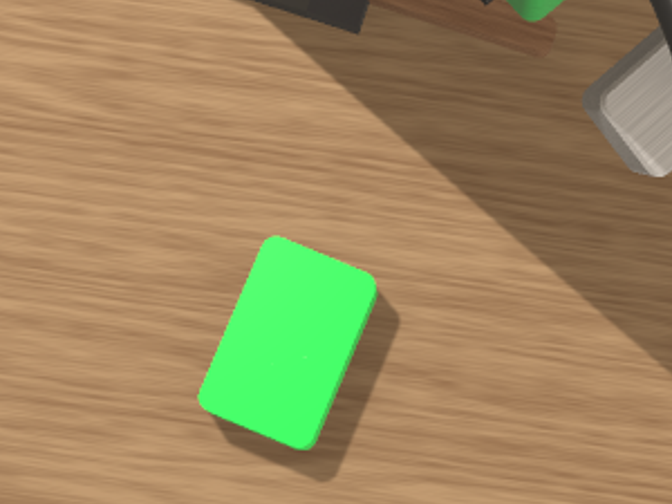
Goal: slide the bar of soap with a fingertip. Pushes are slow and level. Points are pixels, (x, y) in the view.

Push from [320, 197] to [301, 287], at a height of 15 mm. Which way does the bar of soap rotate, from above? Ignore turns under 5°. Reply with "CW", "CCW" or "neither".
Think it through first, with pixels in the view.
In the view, it goes mostly down.
The center of mass is at [289, 344].
The push's line passes through the center of mass.
Pushing down, through the center of mass, slides it with almost no turn.
Answer: neither
